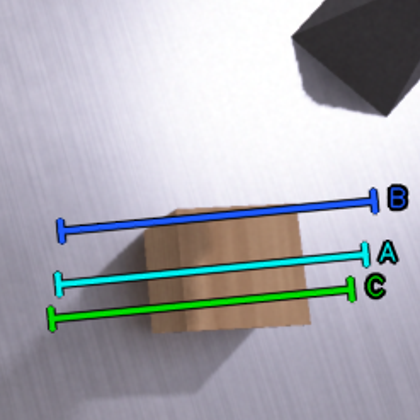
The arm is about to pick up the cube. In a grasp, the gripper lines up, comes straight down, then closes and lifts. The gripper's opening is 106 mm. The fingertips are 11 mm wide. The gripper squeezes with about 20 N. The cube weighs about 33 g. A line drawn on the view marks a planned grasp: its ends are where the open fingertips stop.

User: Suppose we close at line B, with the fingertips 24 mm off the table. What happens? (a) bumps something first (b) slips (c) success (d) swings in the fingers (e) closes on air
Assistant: c
